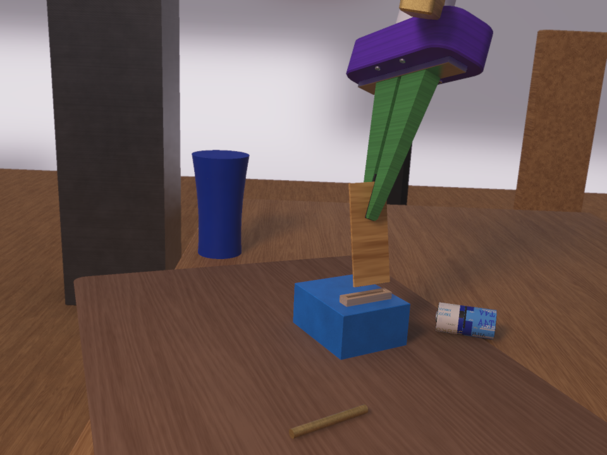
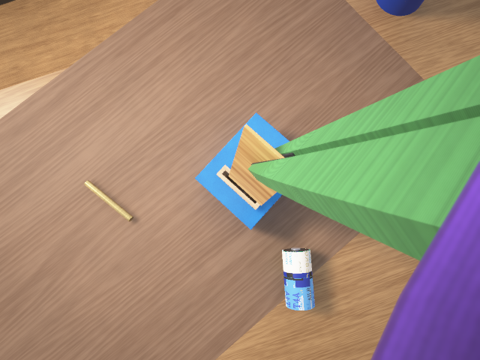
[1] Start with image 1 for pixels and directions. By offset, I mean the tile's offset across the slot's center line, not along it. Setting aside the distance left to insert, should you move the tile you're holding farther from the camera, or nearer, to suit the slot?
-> Nearer
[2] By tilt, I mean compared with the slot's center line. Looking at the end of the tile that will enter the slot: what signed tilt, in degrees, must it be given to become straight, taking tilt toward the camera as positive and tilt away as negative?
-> -10°
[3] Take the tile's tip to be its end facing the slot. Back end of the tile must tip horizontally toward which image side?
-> Right
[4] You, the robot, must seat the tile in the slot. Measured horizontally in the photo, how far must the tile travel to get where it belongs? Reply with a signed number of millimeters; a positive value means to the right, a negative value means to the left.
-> -4.1 mm
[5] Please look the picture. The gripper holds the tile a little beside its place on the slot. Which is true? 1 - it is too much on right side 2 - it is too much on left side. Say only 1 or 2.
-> 1
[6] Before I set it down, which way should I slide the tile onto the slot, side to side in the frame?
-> Left
